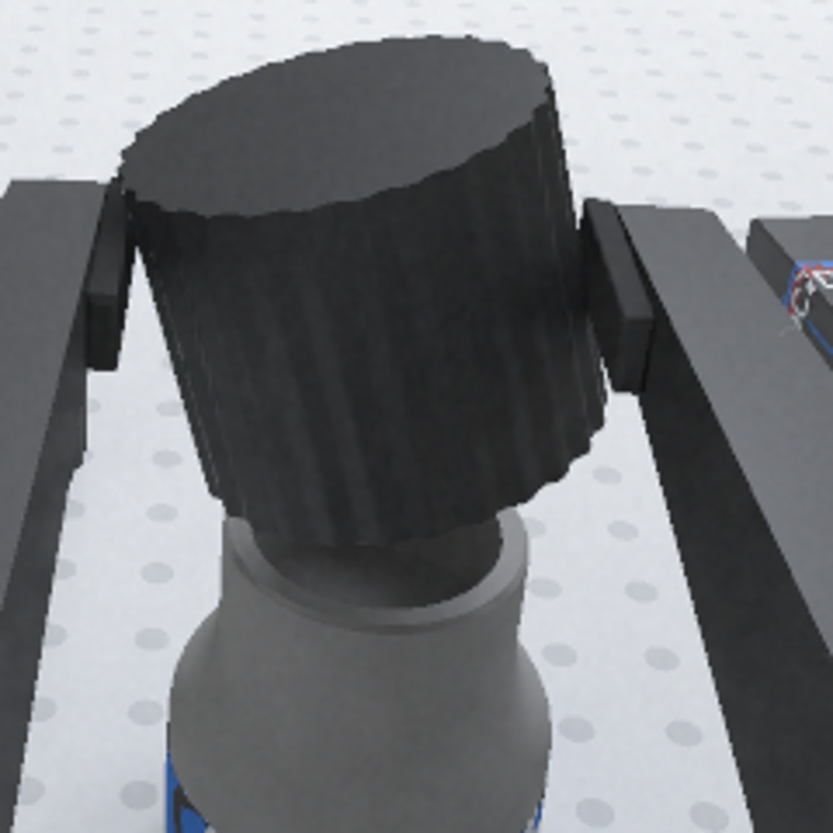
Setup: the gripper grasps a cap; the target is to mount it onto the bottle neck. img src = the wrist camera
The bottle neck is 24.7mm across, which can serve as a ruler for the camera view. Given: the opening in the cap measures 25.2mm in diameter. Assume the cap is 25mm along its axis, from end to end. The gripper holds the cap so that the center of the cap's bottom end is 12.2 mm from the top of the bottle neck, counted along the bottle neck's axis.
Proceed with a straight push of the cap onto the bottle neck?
No. Swing the cap's upper end 16 degrees right and 2 degrees closer to the camera, pivoting on its leading end. Move the cap 1.2 mm left and 3.3 mm farther from the camera. Then guide it straight on.
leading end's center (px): (400, 423)
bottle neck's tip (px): (376, 525)
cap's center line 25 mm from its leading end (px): (330, 120)
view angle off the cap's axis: 59 degrees
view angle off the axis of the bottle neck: 52 degrees
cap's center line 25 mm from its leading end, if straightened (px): (430, 121)
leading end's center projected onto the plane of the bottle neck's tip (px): (388, 552)
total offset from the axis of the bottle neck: 3.5 mm
